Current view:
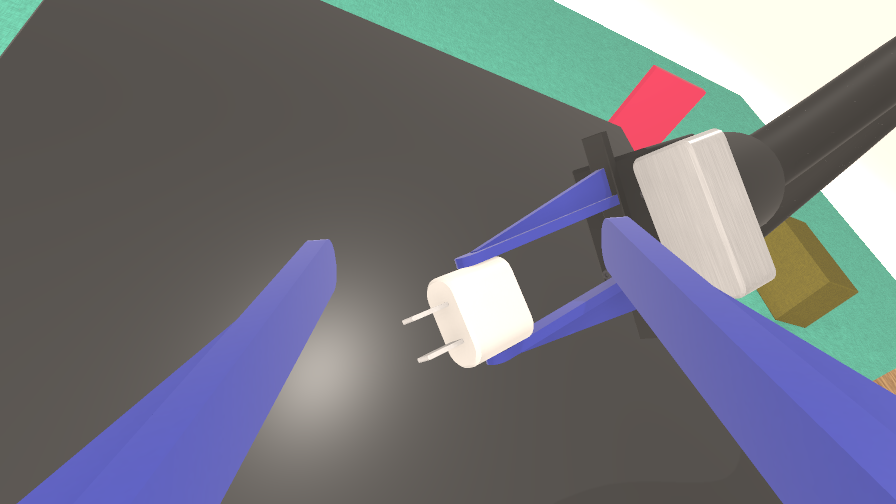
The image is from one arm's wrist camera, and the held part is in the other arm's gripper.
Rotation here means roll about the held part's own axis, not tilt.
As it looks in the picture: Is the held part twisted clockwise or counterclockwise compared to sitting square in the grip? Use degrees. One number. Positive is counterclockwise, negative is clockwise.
+9

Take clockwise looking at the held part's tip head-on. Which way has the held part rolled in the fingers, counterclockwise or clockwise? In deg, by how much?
counterclockwise, 9°

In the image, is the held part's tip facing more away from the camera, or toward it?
toward

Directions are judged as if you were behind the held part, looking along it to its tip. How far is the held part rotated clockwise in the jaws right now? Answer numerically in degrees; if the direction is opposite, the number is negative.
+9

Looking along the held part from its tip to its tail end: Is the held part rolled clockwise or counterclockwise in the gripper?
counterclockwise
